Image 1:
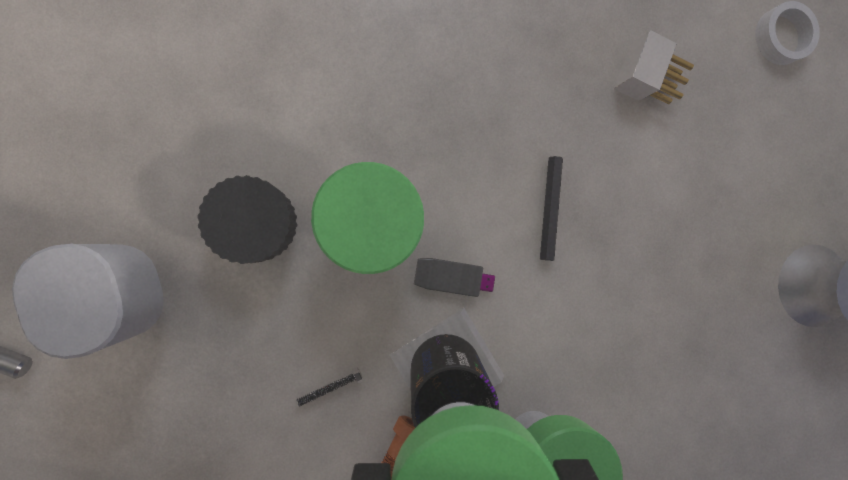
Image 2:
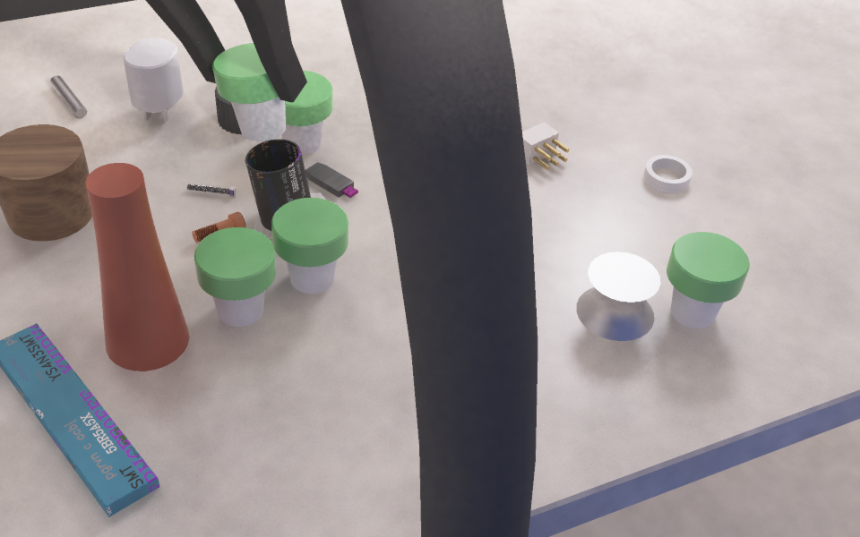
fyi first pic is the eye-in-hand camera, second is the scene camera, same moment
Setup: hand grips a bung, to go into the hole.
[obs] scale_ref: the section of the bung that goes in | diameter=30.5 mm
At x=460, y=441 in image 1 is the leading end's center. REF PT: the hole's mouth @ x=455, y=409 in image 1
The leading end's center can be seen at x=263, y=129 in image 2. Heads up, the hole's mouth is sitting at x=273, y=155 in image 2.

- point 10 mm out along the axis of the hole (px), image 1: x=457, y=421
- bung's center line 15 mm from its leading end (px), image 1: x=465, y=461
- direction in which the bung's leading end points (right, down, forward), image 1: [-0.02, 0.03, 1.00]
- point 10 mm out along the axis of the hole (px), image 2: x=269, y=141
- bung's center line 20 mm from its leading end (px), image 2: x=258, y=99
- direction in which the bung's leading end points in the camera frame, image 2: [0.06, 0.78, 0.63]
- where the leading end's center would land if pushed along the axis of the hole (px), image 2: x=270, y=157
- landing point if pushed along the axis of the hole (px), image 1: x=454, y=415
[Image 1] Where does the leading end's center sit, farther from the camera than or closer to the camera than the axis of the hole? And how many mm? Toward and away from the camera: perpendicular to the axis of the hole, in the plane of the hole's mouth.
2.1 mm farther
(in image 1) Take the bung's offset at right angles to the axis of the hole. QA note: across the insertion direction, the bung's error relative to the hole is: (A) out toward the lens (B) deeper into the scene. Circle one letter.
B
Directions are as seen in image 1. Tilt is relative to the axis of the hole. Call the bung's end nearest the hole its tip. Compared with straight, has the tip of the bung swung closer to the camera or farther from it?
farther
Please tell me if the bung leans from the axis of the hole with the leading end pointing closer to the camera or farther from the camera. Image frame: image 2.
closer
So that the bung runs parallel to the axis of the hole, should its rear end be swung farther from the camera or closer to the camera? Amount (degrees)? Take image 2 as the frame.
4 degrees closer
